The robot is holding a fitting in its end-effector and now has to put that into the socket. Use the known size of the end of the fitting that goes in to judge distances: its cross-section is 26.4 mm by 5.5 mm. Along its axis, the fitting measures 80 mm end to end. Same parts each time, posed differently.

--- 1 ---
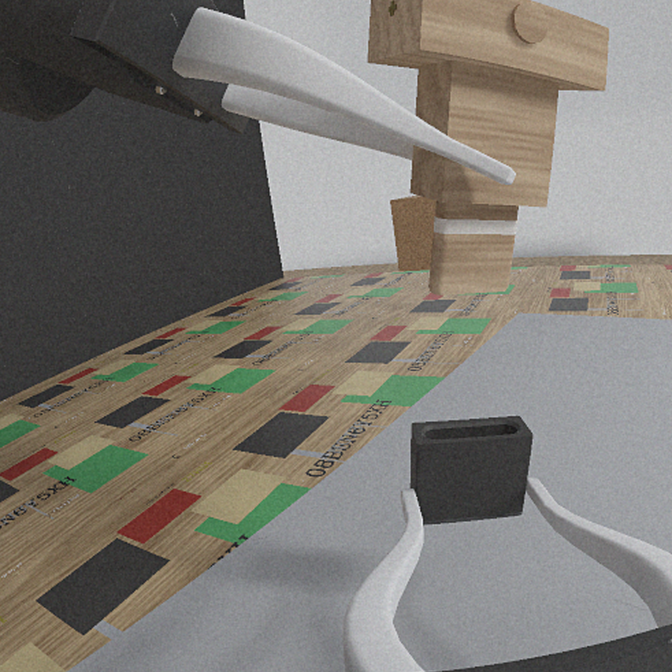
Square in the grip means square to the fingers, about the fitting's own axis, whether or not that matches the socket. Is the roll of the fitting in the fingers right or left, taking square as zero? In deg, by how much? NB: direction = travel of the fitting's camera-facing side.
19 degrees right
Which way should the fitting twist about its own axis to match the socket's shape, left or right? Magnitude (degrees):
19 degrees left
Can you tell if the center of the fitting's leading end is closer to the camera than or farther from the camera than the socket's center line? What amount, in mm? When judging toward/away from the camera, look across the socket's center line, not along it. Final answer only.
9 mm farther
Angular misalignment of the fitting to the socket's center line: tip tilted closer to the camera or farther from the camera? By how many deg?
4 degrees farther
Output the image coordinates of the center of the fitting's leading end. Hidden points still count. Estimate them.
[469, 290]
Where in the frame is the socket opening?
[471, 429]
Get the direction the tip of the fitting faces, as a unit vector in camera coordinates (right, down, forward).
[-0.05, 0.92, 0.39]
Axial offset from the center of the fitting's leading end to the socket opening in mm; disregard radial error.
39 mm

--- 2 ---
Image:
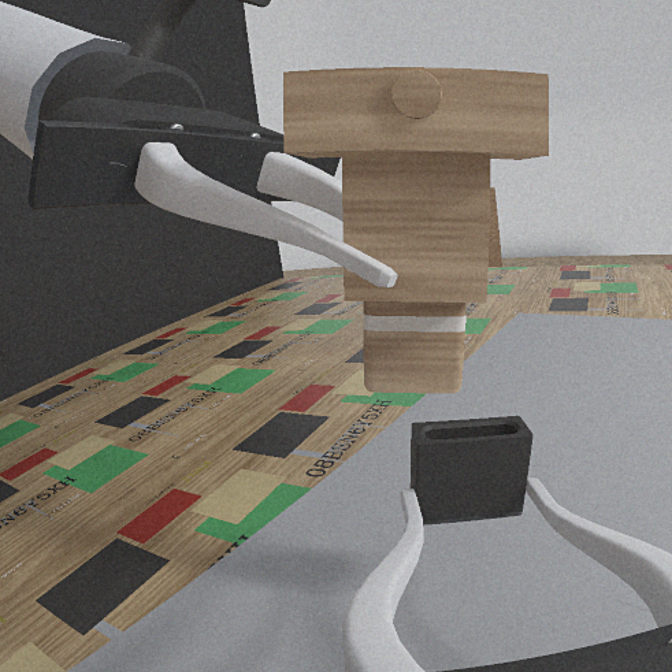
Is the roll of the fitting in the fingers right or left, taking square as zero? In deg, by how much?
29 degrees right
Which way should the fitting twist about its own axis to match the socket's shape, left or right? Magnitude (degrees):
7 degrees right
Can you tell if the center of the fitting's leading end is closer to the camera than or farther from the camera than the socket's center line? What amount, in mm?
8 mm closer
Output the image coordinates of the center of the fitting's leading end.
[412, 389]
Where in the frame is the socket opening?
[471, 429]
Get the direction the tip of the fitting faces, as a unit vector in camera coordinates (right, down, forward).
[0.01, 0.95, 0.30]
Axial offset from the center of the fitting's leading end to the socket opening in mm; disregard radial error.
16 mm

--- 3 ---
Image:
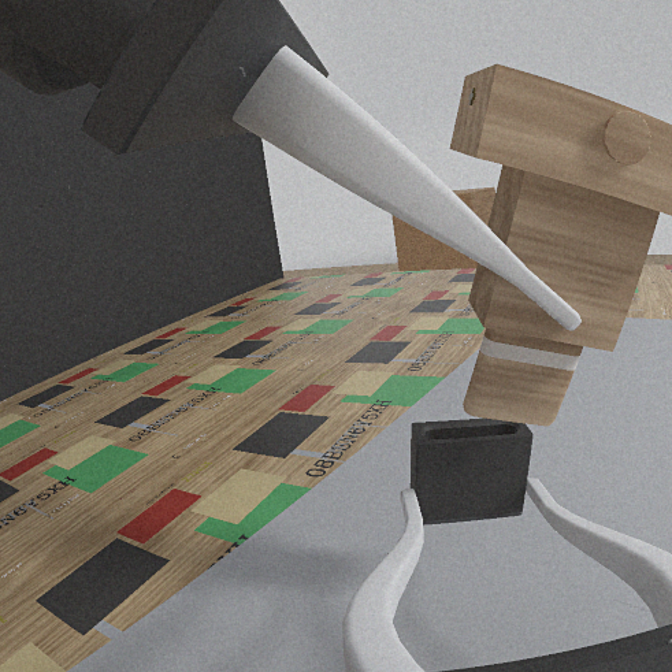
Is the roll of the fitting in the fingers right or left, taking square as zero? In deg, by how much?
0 degrees
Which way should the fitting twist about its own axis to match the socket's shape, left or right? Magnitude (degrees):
2 degrees right
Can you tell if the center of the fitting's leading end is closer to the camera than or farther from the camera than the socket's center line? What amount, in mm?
12 mm closer
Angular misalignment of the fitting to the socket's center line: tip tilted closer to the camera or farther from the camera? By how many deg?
3 degrees farther
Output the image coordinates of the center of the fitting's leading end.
[508, 416]
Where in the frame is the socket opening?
[471, 429]
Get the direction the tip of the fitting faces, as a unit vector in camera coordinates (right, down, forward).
[-0.18, 0.90, 0.40]
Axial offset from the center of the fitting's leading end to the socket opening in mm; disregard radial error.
11 mm

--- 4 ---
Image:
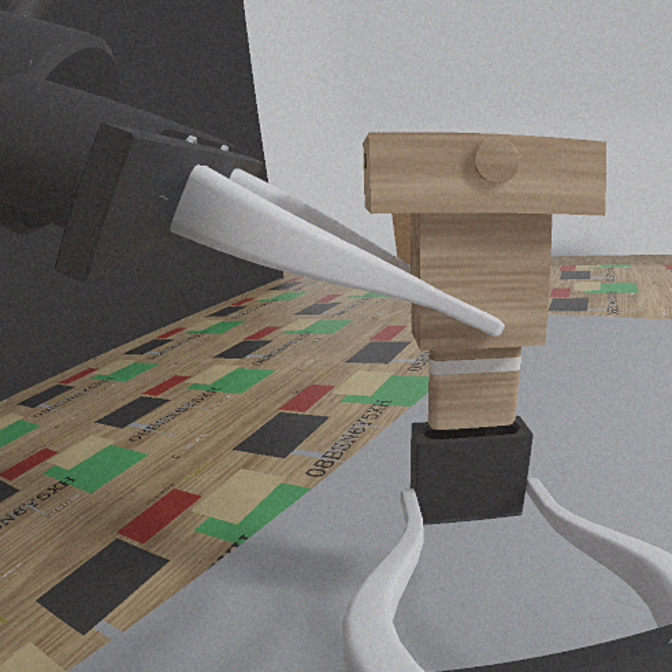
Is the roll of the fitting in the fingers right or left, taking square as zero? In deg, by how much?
0 degrees
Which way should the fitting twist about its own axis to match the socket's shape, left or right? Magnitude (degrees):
0 degrees
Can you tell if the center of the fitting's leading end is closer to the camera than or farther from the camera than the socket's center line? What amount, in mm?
0 mm
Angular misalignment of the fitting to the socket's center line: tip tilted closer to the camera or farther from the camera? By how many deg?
0 degrees
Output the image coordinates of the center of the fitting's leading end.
[472, 423]
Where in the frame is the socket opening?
[471, 429]
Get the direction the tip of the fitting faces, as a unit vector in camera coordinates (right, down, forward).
[0.03, 0.95, 0.30]
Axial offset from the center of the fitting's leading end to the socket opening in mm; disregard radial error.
2 mm

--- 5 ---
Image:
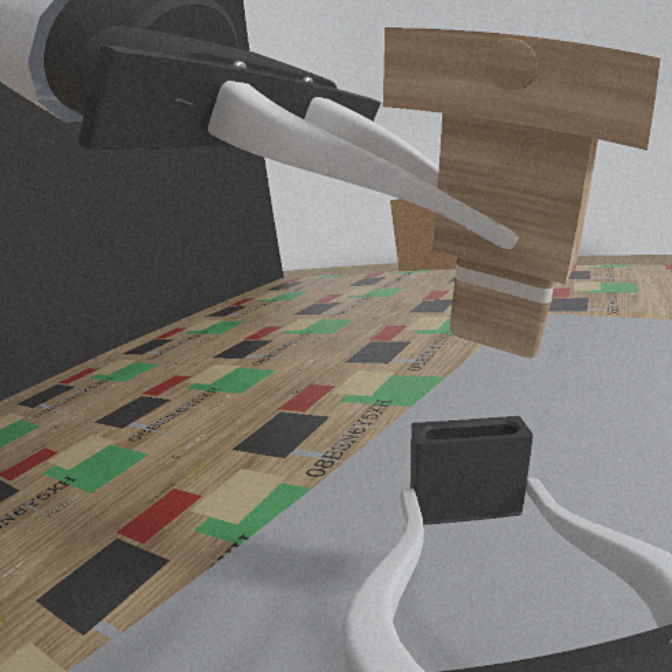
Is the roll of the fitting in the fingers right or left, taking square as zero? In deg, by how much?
2 degrees left
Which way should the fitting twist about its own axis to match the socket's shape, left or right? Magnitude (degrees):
33 degrees right
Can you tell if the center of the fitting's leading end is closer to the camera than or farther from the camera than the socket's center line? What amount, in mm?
1 mm farther
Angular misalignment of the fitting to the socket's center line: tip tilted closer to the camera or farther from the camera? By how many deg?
14 degrees farther
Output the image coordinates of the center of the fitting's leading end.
[493, 342]
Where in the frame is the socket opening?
[471, 429]
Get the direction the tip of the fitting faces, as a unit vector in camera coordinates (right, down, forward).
[-0.02, 0.85, 0.53]
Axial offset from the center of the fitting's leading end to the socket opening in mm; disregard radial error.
27 mm

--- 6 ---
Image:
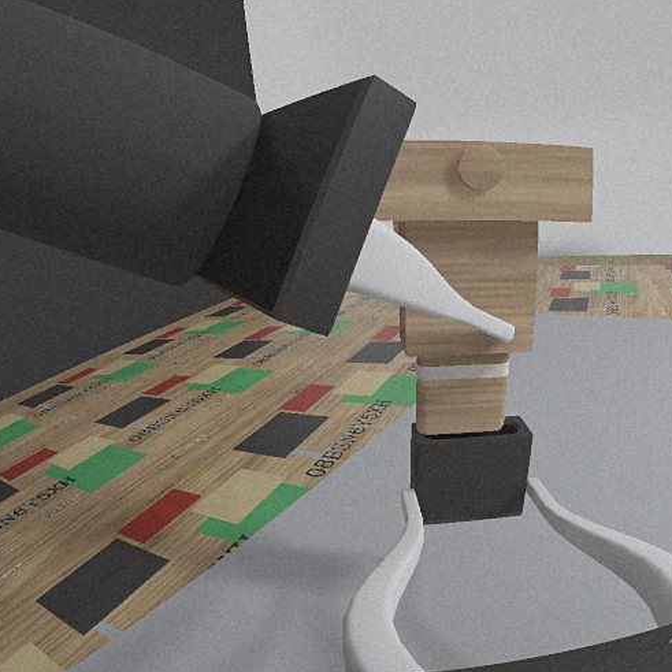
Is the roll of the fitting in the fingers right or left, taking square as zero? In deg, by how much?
31 degrees left
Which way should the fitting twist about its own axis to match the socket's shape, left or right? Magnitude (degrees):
1 degree right
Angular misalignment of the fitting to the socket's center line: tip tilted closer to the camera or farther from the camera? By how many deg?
0 degrees
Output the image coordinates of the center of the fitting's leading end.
[460, 428]
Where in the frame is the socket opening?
[471, 429]
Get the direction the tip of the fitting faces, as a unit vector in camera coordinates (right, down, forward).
[0.03, 0.95, 0.30]
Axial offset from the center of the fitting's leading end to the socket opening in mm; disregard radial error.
0 mm

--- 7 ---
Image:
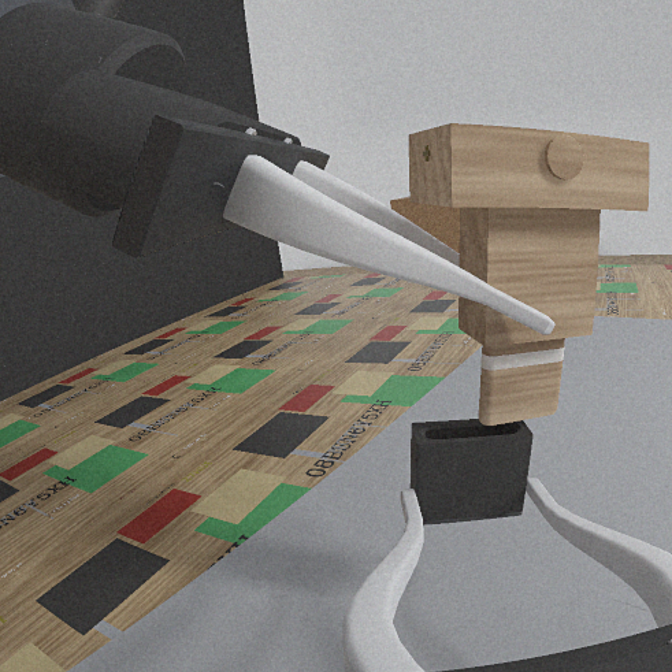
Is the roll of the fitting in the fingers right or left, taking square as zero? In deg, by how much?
20 degrees right
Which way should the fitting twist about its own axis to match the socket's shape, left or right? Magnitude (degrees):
10 degrees left
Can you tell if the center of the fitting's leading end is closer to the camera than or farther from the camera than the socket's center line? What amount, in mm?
4 mm farther
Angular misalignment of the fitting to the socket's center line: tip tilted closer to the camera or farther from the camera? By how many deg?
0 degrees
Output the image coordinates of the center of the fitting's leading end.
[518, 416]
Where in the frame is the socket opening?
[471, 429]
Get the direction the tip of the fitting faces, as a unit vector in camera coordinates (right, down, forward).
[0.03, 0.95, 0.30]
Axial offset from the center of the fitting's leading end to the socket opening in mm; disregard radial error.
3 mm
